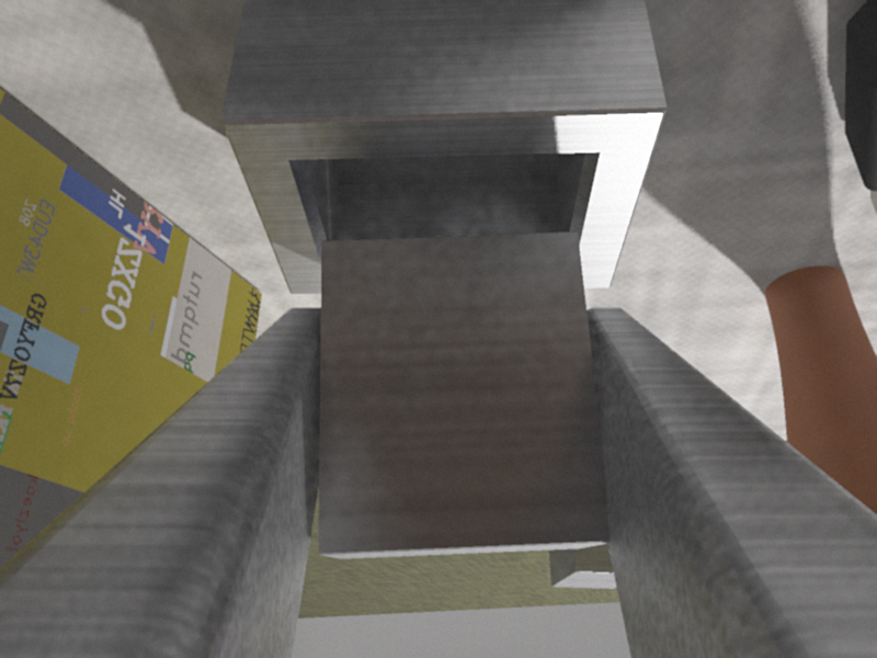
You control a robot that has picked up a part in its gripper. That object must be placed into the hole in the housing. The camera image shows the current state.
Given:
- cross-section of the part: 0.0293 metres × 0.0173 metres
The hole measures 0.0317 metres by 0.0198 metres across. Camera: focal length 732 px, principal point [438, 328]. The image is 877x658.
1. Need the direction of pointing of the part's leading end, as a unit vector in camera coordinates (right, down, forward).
[-0.04, -0.95, 0.32]
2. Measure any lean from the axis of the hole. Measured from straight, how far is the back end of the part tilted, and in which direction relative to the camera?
11°, away from the camera
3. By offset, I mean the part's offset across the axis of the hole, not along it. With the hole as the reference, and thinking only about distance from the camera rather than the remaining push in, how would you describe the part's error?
Further from the camera than the target
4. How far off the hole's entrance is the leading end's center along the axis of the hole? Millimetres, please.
4 mm
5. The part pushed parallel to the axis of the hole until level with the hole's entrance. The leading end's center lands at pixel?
[448, 238]
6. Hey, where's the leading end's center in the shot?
[448, 265]
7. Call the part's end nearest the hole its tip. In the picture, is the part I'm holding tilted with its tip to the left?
Yes
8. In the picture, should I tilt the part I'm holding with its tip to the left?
No
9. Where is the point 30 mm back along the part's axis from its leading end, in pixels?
[461, 511]
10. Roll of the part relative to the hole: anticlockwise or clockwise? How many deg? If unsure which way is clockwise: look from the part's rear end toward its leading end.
clockwise, 2°
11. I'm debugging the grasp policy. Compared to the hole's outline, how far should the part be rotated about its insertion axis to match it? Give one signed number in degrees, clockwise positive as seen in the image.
-2°
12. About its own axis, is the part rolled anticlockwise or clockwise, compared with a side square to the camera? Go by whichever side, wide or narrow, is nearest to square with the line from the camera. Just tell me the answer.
clockwise
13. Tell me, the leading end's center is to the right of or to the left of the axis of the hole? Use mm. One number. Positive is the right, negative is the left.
0
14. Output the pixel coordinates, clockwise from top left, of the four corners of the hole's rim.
[302, 167], [586, 160], [566, 261], [331, 266]
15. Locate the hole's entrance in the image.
[446, 219]
